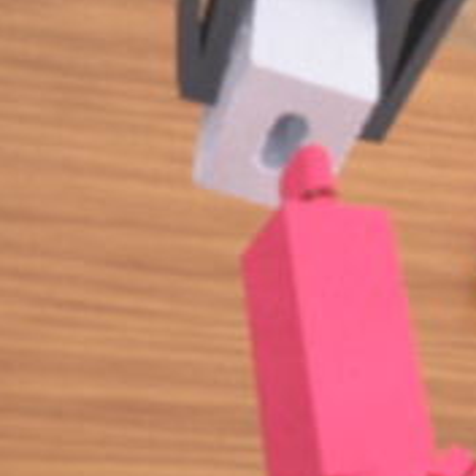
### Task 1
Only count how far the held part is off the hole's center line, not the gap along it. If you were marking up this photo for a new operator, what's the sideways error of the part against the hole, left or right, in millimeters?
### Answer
Right, 2.4 mm
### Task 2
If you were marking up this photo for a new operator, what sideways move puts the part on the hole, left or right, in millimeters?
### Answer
Left, 2.4 mm
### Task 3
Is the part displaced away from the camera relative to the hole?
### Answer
No
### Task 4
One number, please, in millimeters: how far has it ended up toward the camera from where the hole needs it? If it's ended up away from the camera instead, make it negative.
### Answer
+5.7 mm
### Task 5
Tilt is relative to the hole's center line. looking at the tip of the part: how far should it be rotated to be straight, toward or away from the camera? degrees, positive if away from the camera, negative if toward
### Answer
+16.2°
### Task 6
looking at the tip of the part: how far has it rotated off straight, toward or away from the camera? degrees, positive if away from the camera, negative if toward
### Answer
-16.2°
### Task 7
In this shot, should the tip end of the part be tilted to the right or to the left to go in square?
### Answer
It should be tilted to the right.
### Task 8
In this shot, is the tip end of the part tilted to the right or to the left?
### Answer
It's tilted to the left.
